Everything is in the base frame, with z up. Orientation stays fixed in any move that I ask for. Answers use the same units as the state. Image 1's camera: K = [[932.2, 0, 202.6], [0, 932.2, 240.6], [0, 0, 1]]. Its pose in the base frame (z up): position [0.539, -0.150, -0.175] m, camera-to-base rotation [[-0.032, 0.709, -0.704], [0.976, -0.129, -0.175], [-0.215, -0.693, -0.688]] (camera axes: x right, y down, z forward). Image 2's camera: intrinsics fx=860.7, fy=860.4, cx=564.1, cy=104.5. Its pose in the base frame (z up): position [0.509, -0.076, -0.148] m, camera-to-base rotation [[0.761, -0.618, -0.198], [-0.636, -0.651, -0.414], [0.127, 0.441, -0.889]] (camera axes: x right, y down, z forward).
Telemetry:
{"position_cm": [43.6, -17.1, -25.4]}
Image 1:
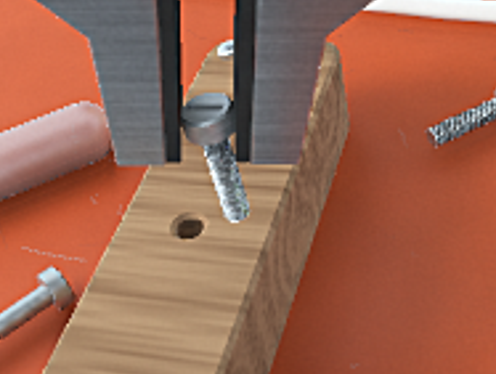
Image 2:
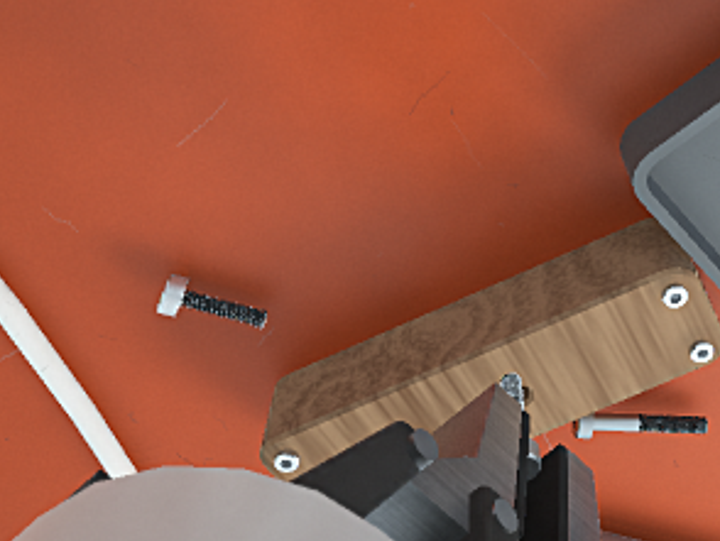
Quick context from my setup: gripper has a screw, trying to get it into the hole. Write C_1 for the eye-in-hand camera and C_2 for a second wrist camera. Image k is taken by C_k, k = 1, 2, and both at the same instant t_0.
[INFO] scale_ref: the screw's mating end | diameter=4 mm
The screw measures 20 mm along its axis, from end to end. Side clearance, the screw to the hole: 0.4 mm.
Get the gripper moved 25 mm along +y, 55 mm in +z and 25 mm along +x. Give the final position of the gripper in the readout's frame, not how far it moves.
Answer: [46.1, -14.6, -19.9]

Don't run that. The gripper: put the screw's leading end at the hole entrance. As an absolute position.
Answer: [43.1, -18.0, -26.0]
